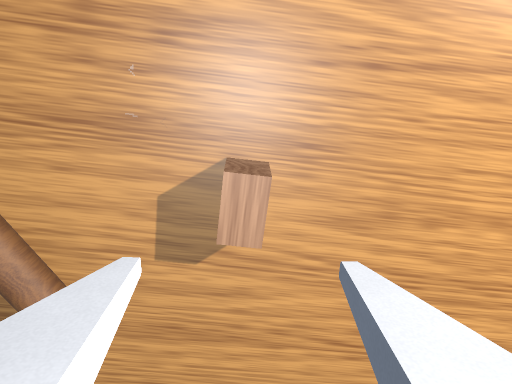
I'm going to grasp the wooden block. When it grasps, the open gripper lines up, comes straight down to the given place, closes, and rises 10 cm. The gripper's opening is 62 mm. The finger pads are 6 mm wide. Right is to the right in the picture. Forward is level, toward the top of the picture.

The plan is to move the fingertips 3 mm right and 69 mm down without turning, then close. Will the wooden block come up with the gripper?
Yes.

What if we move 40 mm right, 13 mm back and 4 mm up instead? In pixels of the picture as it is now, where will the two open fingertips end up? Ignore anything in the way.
(269, 306) and (463, 309)

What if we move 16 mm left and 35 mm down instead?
(124, 220) and (280, 223)
